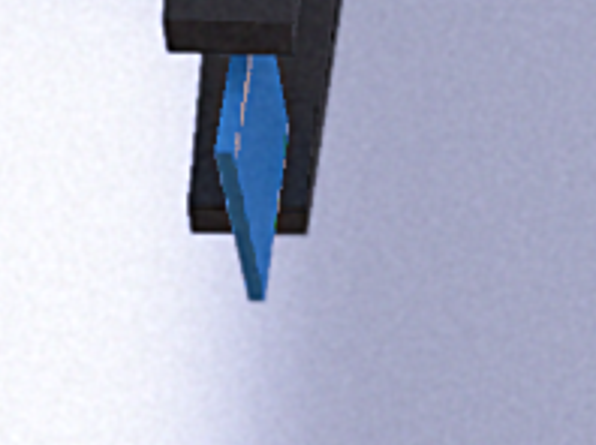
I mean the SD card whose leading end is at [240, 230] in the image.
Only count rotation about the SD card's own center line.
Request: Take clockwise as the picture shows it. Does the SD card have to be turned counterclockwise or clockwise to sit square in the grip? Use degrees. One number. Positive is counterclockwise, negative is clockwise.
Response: -5
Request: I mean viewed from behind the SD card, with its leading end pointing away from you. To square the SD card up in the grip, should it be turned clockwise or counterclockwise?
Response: Counterclockwise
